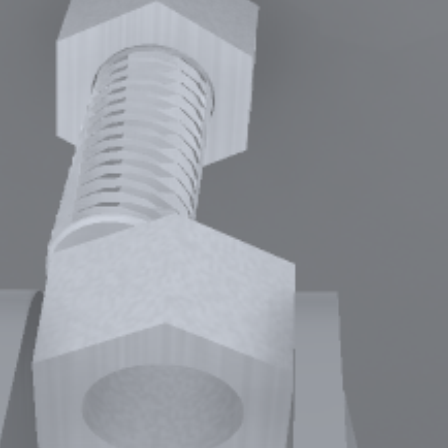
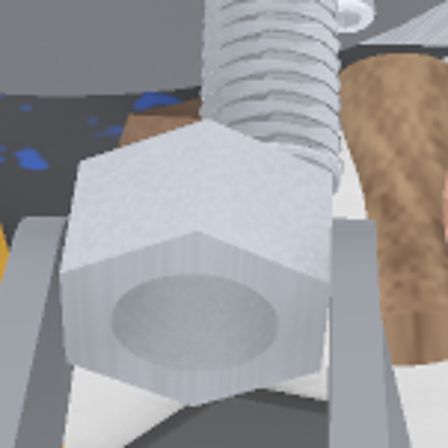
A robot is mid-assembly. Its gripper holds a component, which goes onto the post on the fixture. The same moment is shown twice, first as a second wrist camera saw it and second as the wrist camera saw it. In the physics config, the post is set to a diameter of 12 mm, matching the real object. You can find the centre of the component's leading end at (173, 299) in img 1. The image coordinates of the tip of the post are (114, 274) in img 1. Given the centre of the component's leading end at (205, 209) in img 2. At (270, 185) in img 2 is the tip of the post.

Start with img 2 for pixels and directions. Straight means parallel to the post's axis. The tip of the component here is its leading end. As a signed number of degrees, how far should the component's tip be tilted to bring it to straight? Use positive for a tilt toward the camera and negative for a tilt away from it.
+11°
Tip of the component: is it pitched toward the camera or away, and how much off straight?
Away, 11°
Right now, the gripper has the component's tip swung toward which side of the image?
Right
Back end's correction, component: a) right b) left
a
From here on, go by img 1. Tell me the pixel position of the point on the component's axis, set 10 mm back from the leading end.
(163, 409)
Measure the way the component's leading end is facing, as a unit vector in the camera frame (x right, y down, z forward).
[-0.01, -0.61, 0.80]
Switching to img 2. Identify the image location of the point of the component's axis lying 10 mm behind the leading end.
(195, 321)
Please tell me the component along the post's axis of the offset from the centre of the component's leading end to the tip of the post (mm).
2.2 mm
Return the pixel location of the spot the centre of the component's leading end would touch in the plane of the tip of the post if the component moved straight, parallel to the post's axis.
(206, 183)
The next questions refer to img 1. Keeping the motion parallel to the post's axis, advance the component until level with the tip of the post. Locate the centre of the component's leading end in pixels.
(176, 280)
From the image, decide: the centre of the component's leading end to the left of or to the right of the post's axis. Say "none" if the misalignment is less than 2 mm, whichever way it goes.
Right
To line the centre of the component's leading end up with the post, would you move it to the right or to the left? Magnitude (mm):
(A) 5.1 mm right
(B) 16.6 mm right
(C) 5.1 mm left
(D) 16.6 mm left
C
